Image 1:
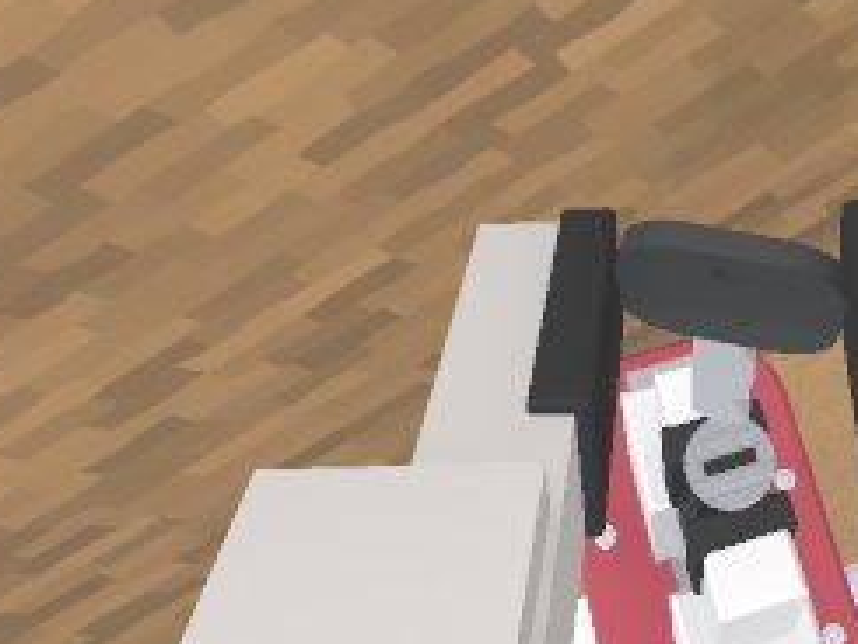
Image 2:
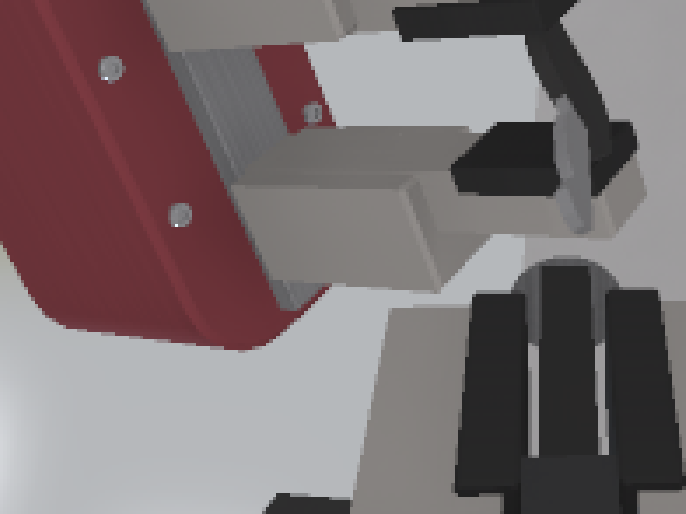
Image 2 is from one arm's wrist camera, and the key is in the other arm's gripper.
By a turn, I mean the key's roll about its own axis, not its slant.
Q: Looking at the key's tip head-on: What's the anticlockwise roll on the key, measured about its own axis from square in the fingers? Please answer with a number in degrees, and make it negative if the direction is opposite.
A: 12

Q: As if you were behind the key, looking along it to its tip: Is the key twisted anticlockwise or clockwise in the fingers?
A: Clockwise

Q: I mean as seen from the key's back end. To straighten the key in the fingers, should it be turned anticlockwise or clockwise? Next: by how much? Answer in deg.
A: 12 degrees anticlockwise

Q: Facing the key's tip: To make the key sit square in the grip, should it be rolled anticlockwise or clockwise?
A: Clockwise
